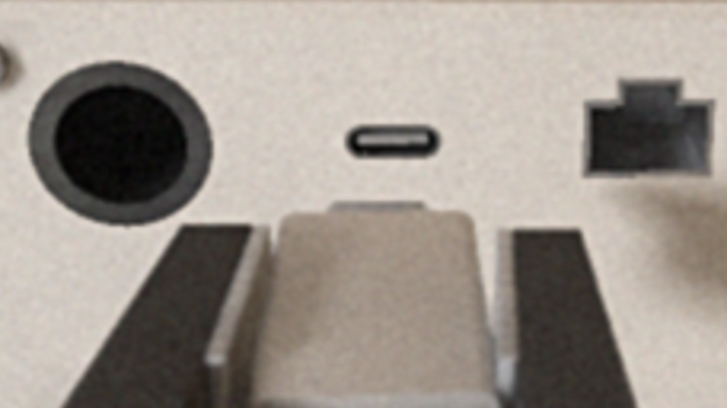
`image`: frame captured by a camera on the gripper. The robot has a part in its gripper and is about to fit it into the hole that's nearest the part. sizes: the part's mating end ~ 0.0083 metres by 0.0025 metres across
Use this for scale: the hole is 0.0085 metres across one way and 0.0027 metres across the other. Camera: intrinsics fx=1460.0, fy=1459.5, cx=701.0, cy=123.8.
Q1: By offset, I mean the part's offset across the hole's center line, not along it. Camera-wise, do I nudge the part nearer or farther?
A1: farther
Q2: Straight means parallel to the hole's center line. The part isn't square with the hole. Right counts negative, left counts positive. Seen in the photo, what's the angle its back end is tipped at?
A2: -2.1°
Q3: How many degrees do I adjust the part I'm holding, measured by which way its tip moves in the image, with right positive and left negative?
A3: 2.1°
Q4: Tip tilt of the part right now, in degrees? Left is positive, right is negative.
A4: +2.1°
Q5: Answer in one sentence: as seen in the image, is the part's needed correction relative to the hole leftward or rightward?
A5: Its needed correction is rightward.
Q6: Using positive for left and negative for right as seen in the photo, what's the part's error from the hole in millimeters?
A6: +0.6 mm
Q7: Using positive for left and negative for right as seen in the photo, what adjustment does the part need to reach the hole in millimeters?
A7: -0.6 mm
